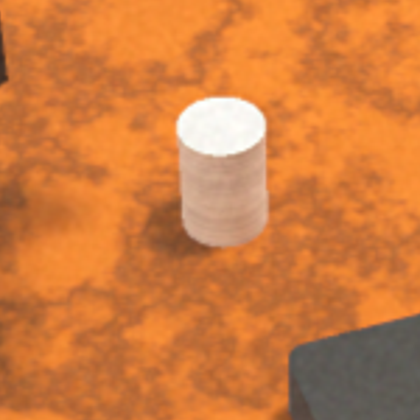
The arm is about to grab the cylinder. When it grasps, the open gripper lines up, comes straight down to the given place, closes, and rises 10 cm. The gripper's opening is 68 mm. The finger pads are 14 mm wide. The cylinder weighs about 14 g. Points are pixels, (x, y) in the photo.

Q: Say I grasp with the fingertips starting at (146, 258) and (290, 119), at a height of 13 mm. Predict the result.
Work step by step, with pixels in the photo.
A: Way in: clear.
The fingers overlap it by 21 mm from their tips.
Width at the pads: 23 mm
Once gripped, the pads press on it head-on.
Weight: about 14 g
Center of mass: (223, 172), 0 mm horizontally from the middle of where it's gripped
The pads can hold that.
Answer: It's held firmly, and lifts cleanly.
